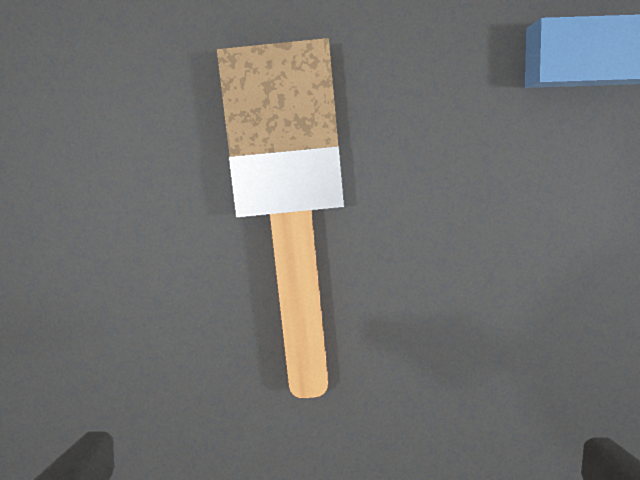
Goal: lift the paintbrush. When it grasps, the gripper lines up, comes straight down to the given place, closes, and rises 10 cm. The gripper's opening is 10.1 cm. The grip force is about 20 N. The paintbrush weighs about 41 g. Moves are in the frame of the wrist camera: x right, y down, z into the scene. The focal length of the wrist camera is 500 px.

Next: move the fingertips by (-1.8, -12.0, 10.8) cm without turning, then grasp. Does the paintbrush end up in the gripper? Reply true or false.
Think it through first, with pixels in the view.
Open fingertips: (175, 68) and (409, 71)
Their height above the table: 0.7 cm
Way in: clear.
The fingers overlap it by 0.5 cm from their tips.
Width at the pads: 4.7 cm
Once gripped, the pads press on it head-on.
Weight: about 41 g
Center of mass: (289, 196), 5.5 cm horizontally from the middle of where it's gripped
The pads can hold that.
Answer: true
